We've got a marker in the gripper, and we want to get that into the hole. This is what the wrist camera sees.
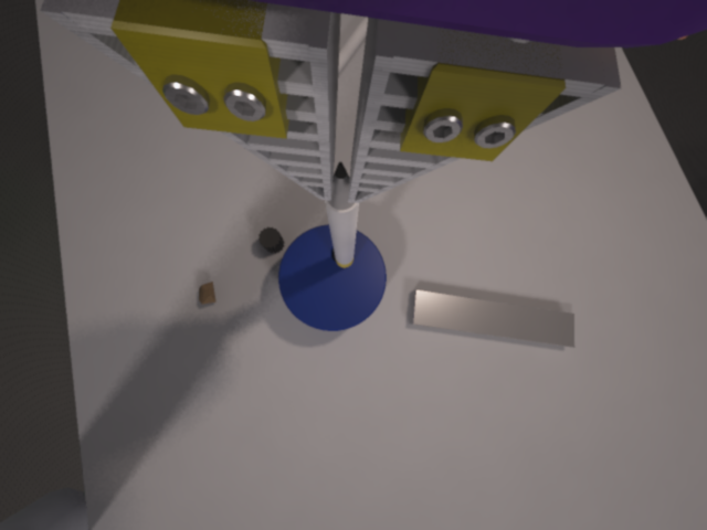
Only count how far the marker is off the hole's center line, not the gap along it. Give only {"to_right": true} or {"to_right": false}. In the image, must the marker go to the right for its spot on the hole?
{"to_right": false}

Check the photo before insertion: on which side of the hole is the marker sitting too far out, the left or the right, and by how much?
The right, 3.6 mm

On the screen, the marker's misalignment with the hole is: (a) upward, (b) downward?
(b) downward

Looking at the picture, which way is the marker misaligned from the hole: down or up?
Down

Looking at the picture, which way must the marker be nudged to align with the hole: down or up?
Up

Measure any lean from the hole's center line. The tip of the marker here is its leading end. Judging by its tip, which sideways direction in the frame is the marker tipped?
Right

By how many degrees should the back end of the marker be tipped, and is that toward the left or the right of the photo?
3°, toward the right.
